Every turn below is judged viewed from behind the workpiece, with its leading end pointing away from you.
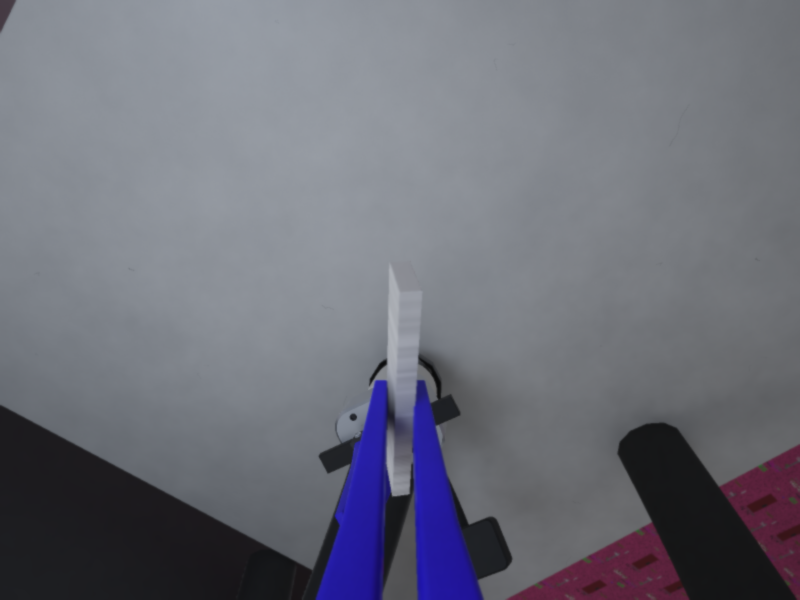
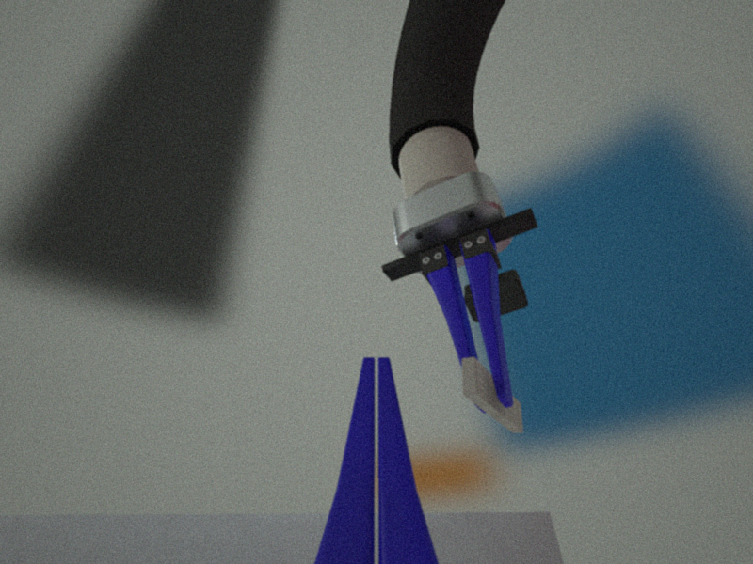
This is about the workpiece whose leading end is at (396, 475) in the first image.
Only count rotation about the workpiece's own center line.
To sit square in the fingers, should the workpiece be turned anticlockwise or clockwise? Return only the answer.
Clockwise
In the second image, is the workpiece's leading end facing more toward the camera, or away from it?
Toward
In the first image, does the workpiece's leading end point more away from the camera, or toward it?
Away
